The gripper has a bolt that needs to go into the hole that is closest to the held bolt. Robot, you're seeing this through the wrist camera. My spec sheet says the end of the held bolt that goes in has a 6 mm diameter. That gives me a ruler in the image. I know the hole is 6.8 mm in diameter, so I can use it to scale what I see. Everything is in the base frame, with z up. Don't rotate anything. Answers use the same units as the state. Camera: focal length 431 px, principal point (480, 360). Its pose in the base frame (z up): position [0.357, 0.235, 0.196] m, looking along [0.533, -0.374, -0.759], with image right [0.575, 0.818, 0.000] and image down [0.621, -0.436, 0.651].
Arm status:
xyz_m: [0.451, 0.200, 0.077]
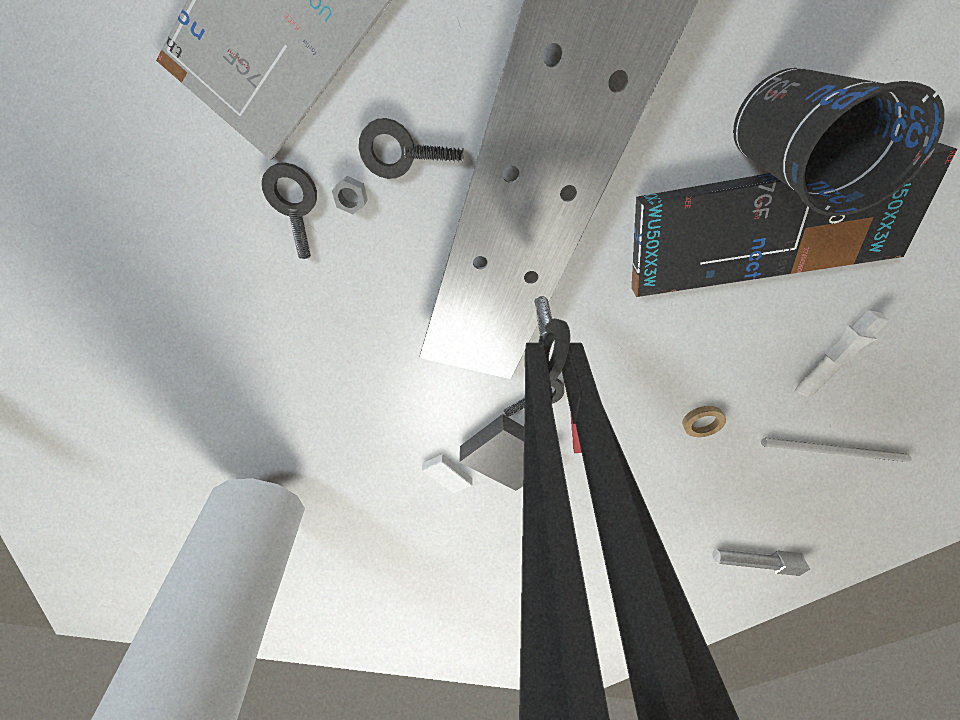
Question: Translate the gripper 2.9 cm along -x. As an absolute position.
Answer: [0.422, 0.200, 0.077]

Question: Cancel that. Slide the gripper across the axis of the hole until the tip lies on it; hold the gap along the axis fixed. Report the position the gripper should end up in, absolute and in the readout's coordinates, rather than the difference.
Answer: [0.455, 0.196, 0.077]
